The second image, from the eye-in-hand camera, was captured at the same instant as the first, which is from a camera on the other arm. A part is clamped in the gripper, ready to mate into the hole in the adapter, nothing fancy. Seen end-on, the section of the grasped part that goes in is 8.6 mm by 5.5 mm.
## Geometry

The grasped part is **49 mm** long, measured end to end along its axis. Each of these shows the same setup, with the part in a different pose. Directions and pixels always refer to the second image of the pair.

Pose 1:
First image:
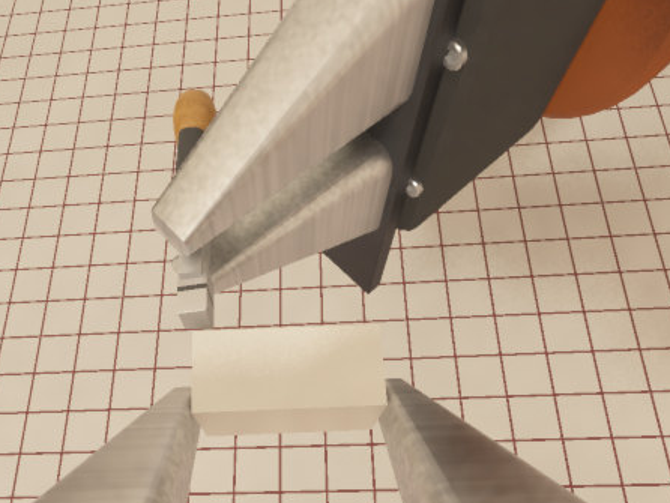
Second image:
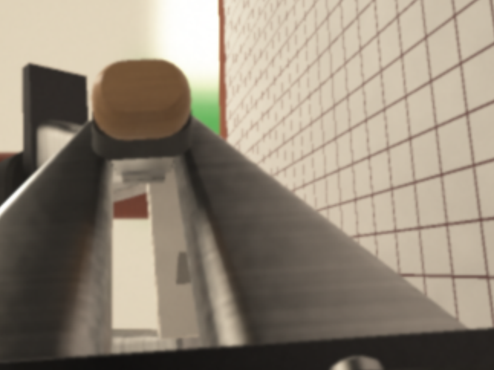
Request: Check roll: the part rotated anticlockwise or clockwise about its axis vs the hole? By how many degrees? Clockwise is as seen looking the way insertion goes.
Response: 1 deg clockwise
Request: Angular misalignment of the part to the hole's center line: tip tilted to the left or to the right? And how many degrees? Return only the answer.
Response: 0 deg
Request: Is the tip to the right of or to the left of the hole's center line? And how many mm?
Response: 11 mm left
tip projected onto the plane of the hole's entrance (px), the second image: (143, 172)
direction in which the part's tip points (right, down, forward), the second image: [-0.01, 0.26, 0.97]

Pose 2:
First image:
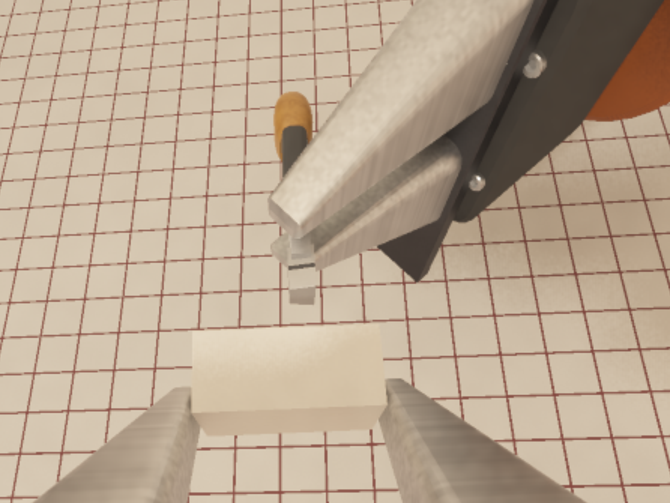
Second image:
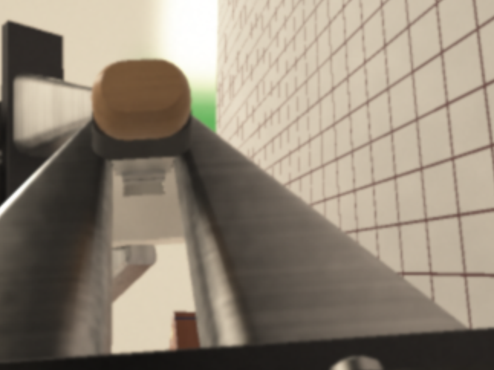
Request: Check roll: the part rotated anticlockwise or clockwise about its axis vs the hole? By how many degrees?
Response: 0 deg
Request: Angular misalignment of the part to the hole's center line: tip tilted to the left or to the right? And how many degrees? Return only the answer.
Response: 0 deg
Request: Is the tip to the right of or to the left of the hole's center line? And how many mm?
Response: 0 mm
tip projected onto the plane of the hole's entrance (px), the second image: (143, 181)
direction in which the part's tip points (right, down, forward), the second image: [-0.01, 0.26, 0.97]
